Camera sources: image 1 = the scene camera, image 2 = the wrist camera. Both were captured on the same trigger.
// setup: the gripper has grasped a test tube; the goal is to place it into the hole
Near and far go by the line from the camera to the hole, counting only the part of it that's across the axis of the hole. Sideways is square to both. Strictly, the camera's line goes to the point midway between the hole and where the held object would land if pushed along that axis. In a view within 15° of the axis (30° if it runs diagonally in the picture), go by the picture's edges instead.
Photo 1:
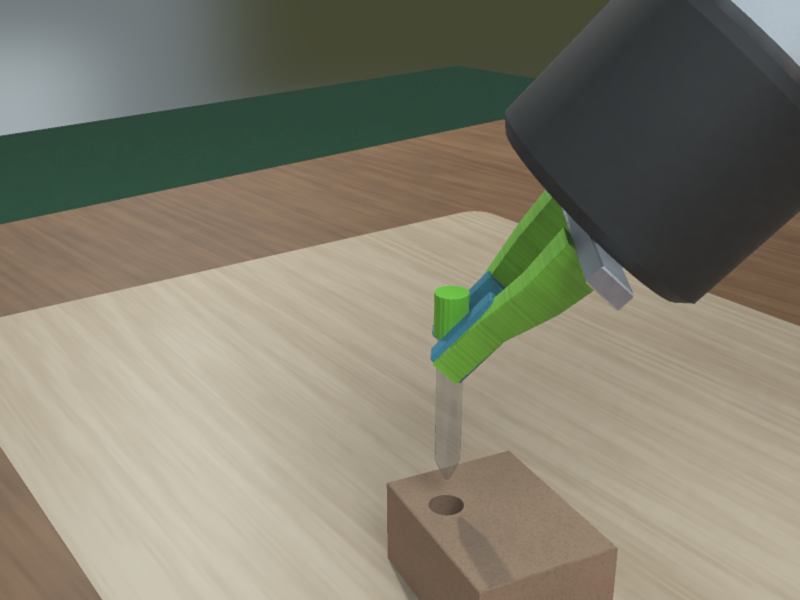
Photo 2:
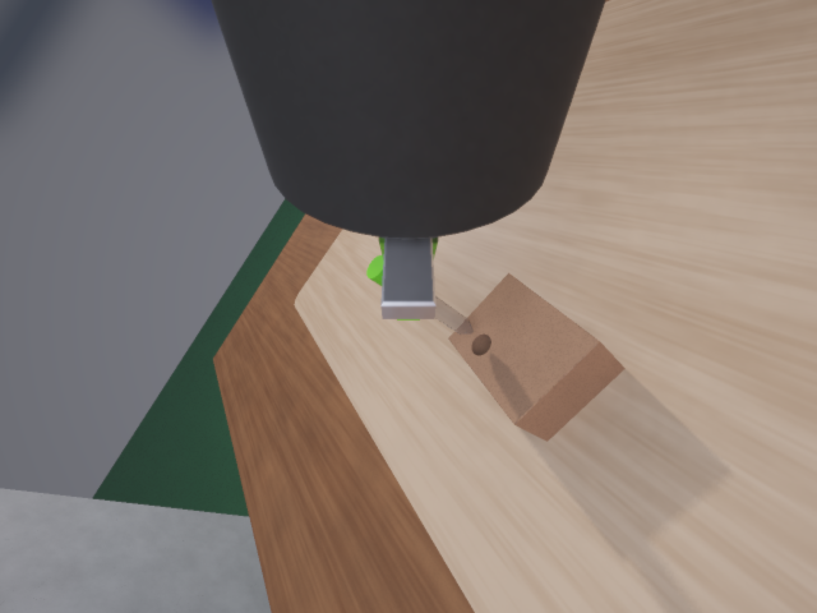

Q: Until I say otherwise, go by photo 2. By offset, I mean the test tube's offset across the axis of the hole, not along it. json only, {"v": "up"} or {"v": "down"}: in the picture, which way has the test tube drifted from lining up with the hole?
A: {"v": "up"}
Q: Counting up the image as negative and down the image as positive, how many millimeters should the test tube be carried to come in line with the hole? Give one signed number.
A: +2.6 mm
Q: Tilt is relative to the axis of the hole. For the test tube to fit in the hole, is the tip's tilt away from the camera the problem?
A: Yes
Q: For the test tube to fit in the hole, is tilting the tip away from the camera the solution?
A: No
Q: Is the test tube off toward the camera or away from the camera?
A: away from the camera
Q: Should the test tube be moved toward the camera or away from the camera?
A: toward the camera
